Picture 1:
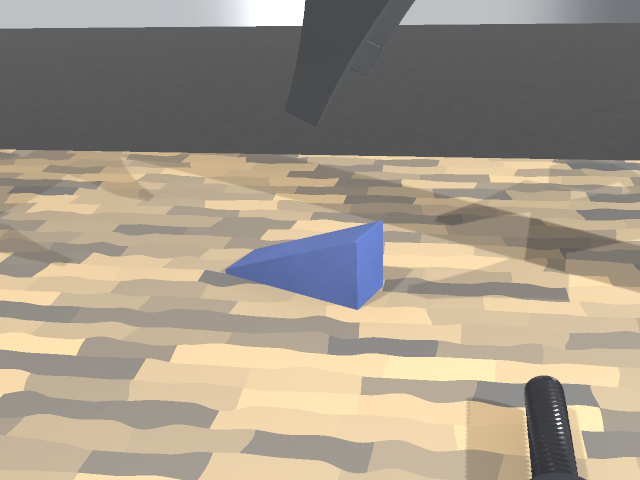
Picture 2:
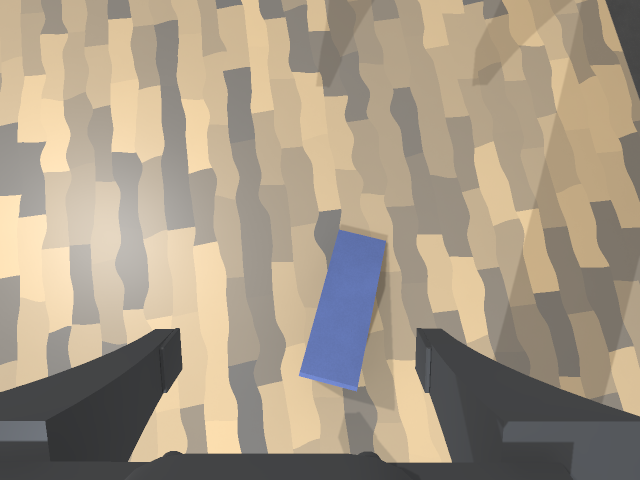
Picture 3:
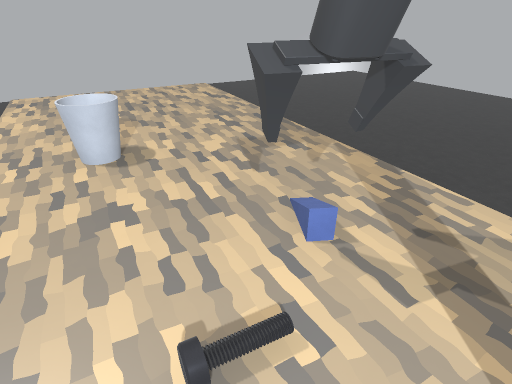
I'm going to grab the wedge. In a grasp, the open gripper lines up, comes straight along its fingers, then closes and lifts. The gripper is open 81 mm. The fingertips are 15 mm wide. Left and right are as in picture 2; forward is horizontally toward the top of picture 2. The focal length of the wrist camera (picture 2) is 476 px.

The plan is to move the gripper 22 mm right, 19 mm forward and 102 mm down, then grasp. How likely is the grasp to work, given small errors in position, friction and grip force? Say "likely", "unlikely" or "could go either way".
likely
